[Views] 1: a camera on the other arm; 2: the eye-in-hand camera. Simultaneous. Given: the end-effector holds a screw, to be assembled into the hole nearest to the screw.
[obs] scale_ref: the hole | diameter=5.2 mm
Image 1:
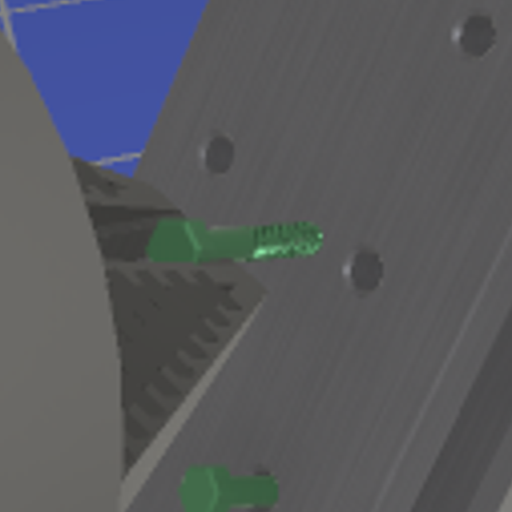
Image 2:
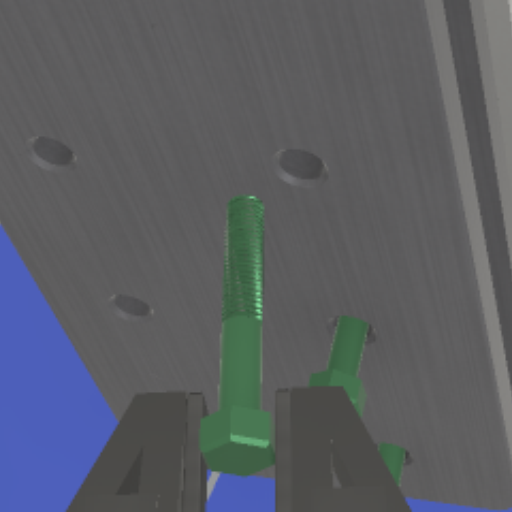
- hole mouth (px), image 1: [363, 270]
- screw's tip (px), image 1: [309, 238]
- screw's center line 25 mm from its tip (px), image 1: [186, 248]
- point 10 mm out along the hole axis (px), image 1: [305, 264]
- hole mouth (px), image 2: [299, 168]
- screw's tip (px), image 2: [245, 206]
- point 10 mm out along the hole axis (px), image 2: [276, 244]
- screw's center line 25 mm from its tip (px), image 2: [239, 429]
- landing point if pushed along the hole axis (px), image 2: [261, 158]
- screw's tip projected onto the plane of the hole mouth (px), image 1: [347, 243]
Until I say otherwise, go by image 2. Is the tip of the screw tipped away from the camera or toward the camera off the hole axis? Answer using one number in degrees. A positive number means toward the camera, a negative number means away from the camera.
-6
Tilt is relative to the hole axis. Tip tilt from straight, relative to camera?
6° away from the camera.
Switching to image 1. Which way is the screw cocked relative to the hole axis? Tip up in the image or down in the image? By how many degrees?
up, 6°
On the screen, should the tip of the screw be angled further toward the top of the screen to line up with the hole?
No
